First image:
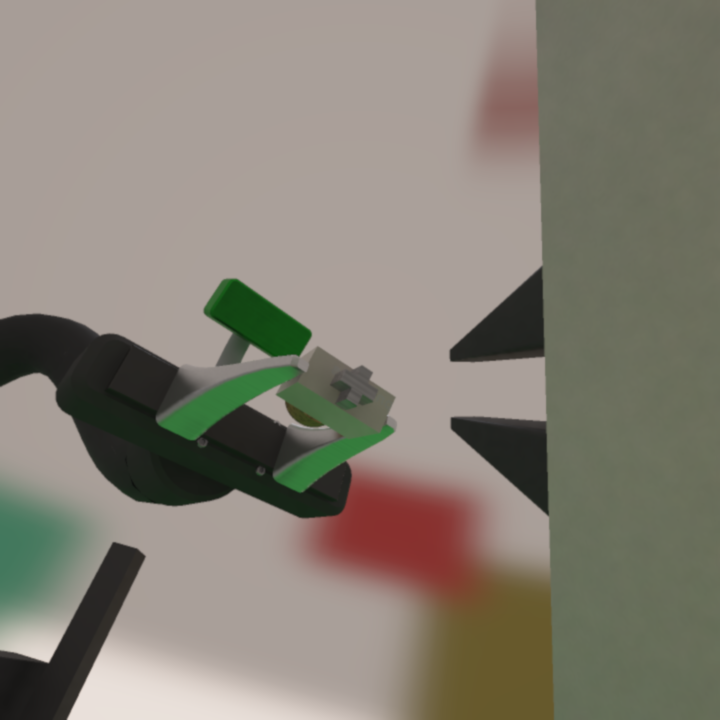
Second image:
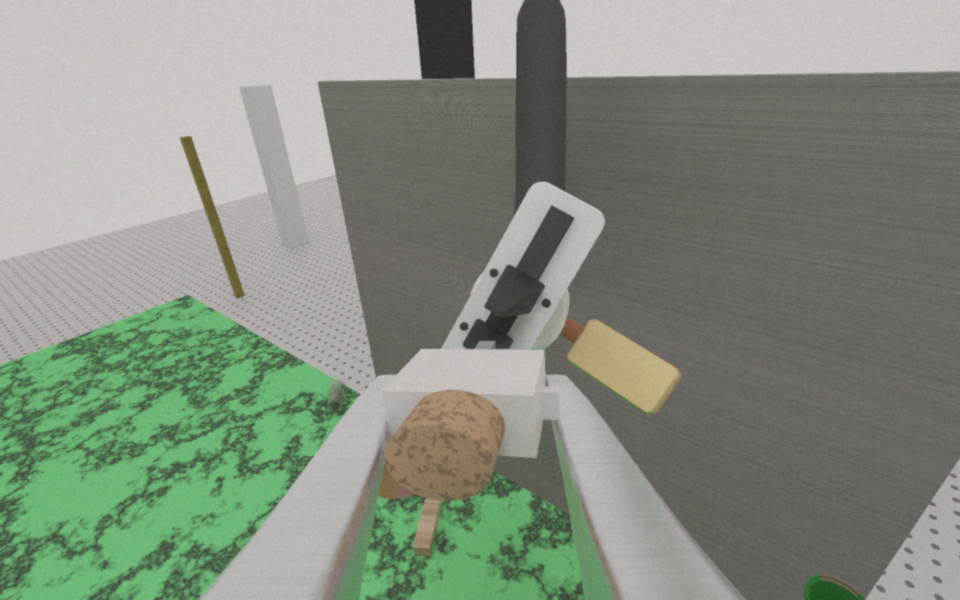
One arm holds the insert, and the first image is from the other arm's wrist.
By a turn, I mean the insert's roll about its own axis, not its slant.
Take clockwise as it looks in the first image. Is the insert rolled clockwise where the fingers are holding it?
yes
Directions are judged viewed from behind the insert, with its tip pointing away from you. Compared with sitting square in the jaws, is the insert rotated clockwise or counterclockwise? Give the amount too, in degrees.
counterclockwise, 5°
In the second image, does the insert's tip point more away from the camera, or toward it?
away
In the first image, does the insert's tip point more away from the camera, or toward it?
toward
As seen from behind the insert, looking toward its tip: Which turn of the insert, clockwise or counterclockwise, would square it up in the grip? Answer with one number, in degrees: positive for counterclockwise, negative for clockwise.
-5
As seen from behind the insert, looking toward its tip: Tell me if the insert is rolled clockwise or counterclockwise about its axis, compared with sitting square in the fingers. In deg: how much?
counterclockwise, 5°
